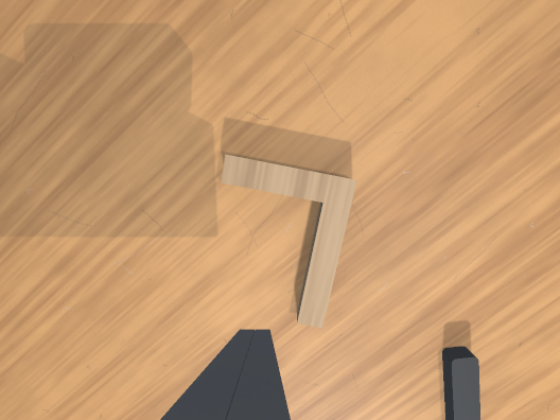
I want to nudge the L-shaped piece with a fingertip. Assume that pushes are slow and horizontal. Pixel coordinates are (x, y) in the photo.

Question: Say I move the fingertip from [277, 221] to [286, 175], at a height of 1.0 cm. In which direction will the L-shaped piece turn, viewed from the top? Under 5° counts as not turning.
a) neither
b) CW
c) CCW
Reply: b
